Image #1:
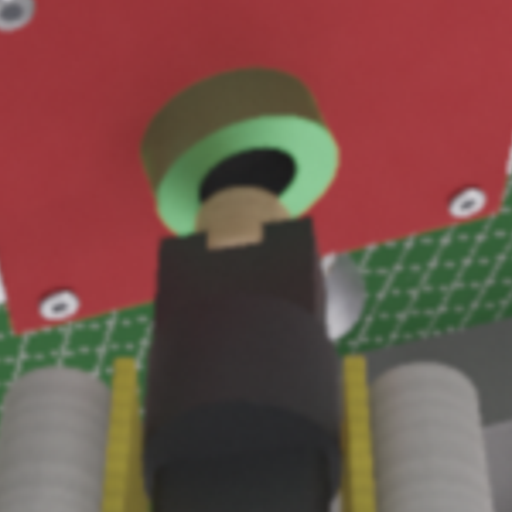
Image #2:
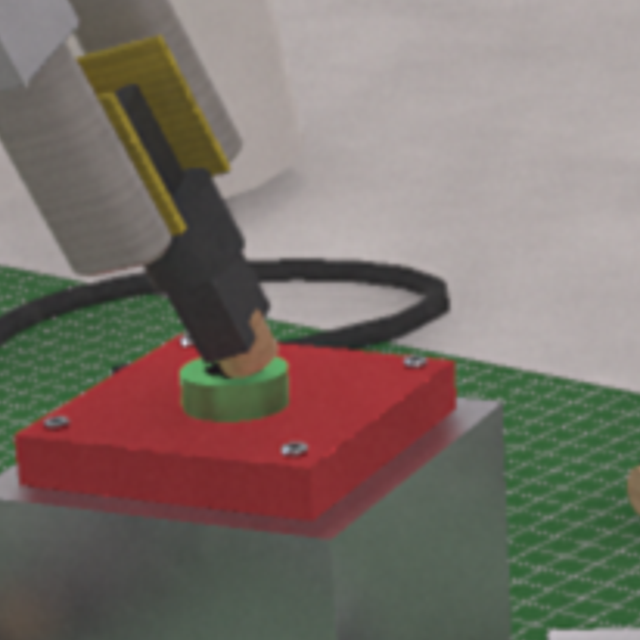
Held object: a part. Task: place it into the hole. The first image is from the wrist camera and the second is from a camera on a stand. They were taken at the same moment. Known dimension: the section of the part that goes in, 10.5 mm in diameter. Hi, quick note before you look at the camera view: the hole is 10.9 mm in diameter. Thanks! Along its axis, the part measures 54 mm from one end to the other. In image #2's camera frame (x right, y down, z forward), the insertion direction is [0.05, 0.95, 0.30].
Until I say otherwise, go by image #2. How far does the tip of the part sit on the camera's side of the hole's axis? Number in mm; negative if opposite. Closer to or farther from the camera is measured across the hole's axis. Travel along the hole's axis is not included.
3.1
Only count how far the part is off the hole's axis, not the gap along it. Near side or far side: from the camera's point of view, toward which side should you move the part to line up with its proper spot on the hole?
Far side
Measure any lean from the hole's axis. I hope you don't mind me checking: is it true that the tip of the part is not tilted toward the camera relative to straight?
Yes
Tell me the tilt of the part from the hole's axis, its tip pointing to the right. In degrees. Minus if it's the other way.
22
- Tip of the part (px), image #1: [244, 226]
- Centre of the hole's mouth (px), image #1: [248, 181]
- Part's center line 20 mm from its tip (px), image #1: [242, 356]
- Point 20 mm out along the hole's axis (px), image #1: [311, 339]
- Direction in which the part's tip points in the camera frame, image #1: [-0.02, -0.68, 0.73]
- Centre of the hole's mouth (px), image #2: [233, 368]
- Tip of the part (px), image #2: [252, 361]
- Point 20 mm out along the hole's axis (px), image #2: [226, 260]
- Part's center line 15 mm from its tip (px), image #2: [215, 292]
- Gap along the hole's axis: 2.1 mm
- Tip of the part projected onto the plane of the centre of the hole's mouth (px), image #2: [253, 372]
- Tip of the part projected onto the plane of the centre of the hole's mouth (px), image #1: [238, 210]
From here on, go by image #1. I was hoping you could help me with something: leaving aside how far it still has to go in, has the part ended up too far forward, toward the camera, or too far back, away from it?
back
